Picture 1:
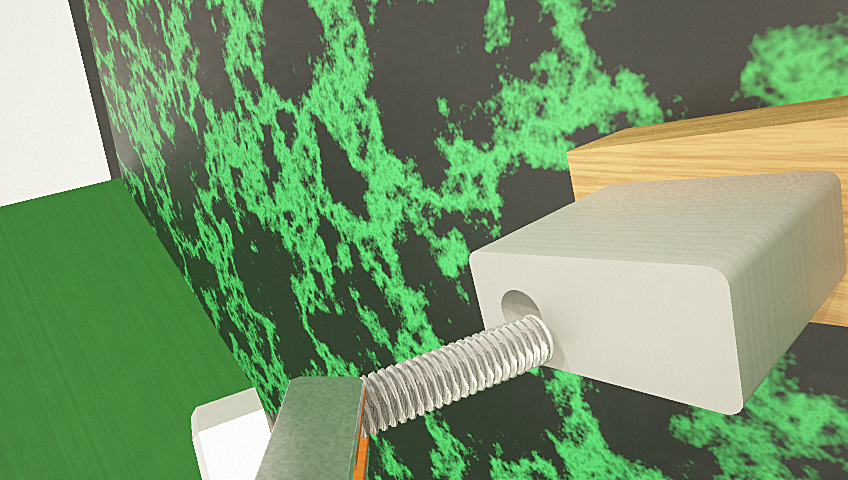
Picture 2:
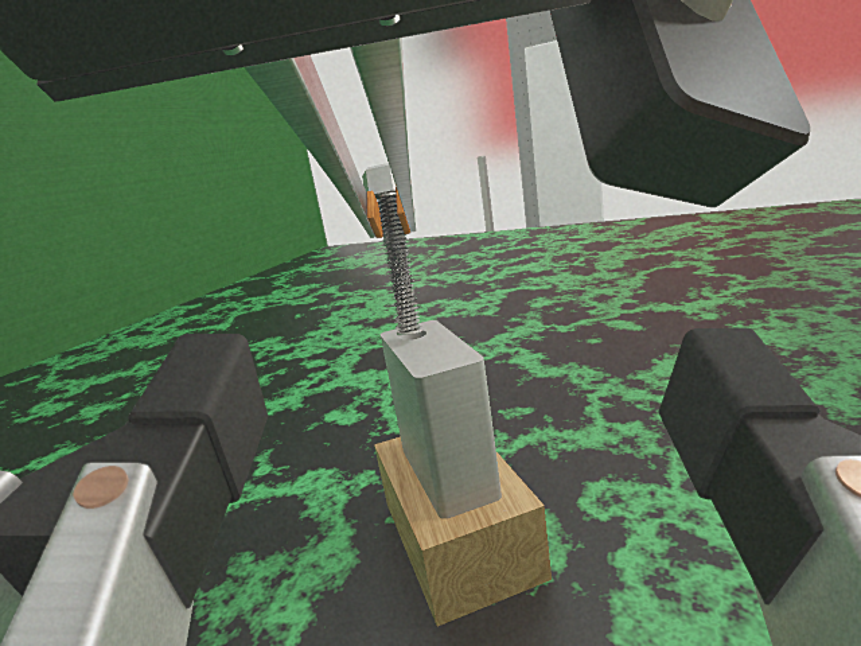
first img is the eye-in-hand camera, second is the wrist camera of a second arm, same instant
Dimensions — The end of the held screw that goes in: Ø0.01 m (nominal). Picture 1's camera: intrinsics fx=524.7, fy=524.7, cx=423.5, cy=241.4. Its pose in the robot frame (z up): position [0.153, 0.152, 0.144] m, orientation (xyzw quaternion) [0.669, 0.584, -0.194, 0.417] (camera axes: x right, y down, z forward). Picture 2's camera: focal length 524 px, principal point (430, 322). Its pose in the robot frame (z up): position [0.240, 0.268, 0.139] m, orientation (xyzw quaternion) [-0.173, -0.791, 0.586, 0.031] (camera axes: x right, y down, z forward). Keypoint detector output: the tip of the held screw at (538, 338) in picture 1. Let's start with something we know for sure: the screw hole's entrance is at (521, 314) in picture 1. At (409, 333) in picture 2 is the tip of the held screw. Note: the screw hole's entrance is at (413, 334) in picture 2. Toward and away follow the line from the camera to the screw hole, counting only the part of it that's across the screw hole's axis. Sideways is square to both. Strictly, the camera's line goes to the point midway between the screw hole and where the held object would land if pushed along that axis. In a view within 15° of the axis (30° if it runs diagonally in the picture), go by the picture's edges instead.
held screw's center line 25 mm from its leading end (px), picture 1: (423, 383)
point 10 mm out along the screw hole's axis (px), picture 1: (487, 335)
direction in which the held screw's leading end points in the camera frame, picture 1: [0.89, -0.24, 0.40]
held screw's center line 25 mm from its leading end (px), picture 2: (399, 266)
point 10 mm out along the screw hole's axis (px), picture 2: (408, 310)
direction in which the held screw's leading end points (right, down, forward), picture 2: [0.15, 0.99, 0.07]
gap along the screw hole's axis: 3.2 mm
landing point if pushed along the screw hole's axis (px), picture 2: (410, 341)
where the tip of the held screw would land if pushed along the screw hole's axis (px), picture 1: (548, 331)

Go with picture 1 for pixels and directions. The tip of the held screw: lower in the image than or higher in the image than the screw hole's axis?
lower

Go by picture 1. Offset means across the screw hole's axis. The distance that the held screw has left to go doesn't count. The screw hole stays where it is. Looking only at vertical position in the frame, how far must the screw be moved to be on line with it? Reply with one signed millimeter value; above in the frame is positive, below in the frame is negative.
+5.7 mm

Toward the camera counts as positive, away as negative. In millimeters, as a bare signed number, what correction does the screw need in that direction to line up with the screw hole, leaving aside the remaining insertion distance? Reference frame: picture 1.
-3.8

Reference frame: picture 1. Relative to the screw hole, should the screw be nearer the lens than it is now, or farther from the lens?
Farther

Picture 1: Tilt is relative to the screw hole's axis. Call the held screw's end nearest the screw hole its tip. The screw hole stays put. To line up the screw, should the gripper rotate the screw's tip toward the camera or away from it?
Rotate the tip 9° away from the camera.

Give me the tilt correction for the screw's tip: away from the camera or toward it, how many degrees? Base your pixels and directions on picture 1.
Away from the camera, 9°

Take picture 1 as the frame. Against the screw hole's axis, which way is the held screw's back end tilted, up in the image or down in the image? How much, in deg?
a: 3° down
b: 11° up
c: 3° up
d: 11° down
b

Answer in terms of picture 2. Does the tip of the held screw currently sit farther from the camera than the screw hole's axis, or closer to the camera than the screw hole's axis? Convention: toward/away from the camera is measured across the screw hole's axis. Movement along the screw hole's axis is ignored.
closer

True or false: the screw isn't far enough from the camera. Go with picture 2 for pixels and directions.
True

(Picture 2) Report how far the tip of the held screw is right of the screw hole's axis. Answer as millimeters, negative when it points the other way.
-1.2

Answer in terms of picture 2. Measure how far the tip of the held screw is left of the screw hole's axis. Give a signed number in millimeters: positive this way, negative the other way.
1.2
